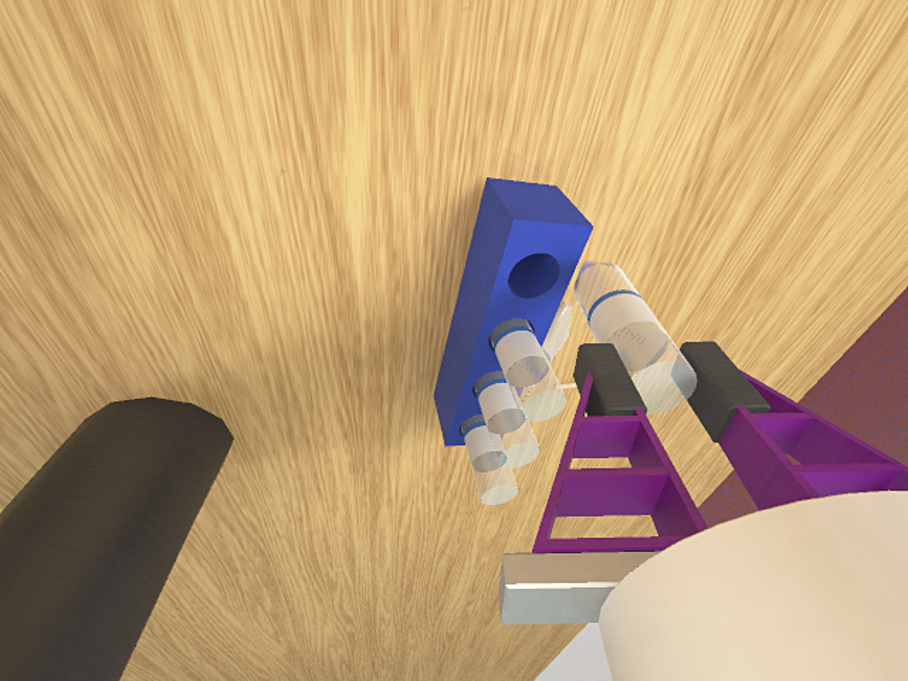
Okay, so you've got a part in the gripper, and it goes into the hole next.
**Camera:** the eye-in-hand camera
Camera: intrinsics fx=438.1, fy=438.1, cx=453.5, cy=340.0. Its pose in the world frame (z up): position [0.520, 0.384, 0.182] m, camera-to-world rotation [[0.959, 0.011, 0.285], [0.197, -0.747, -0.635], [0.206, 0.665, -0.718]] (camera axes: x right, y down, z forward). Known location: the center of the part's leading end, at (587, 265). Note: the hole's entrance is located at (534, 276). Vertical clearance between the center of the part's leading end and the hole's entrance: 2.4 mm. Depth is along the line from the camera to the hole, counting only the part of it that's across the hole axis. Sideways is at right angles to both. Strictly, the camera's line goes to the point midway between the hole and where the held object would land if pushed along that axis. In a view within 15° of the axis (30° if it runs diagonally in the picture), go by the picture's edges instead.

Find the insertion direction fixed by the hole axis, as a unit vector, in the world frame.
[0.00, 0.00, -1.00]
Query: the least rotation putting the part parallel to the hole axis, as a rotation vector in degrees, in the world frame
[5, 12, 0]
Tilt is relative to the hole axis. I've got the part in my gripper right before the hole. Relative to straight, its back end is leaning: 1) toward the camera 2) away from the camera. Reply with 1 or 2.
1
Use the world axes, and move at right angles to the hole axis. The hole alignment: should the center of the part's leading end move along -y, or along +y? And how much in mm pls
8.3 mm -y
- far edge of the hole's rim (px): (546, 292)
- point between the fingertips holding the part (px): (642, 359)
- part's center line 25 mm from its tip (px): (605, 295)
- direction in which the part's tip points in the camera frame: [-0.01, -0.58, 0.81]
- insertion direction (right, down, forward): [-0.21, -0.67, 0.72]
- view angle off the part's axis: 31°
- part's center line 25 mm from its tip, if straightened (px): (615, 301)
